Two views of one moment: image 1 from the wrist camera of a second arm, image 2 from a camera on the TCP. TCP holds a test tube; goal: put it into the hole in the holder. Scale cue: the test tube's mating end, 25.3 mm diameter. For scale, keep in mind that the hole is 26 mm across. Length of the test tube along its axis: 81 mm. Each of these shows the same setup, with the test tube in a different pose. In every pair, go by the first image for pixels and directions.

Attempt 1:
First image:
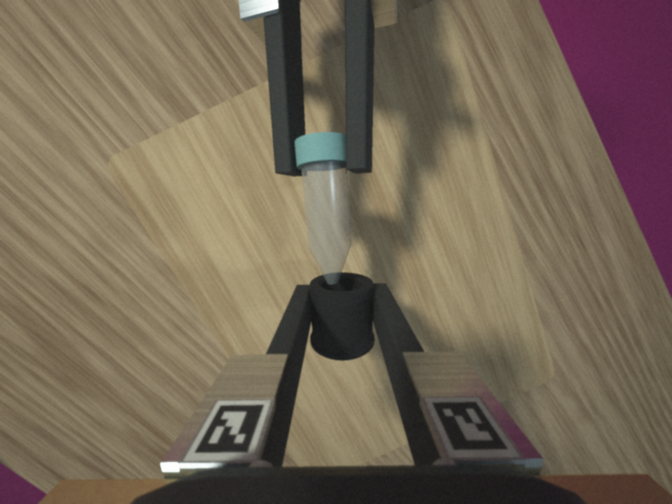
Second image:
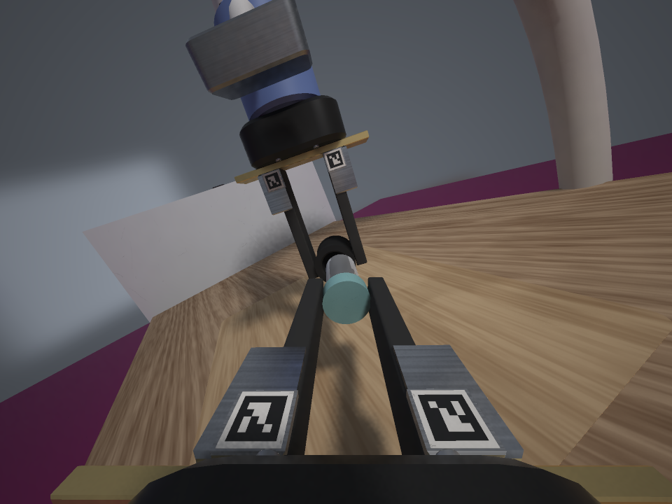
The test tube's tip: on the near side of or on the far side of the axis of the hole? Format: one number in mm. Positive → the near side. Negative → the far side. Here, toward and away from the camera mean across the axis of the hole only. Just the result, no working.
5.2

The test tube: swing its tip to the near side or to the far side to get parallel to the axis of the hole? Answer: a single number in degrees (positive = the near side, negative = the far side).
-4

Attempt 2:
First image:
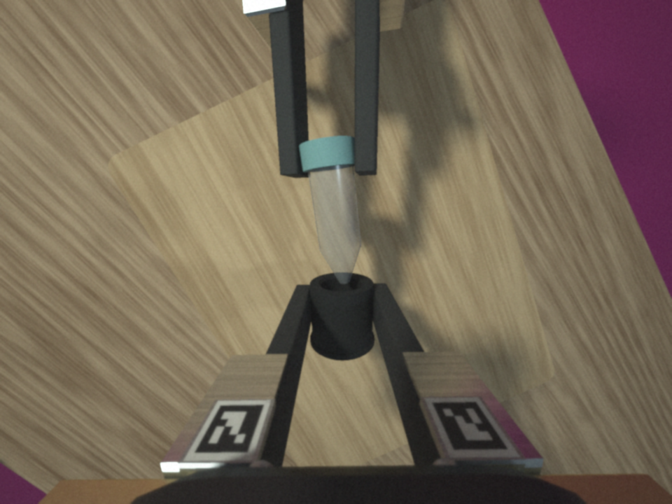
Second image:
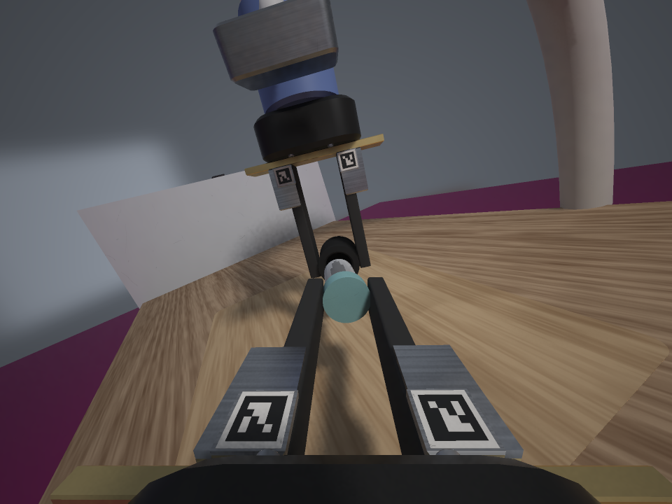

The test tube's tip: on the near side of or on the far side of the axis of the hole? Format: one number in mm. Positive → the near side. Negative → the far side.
0.4

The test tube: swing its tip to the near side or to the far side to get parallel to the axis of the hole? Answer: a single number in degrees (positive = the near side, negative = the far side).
2
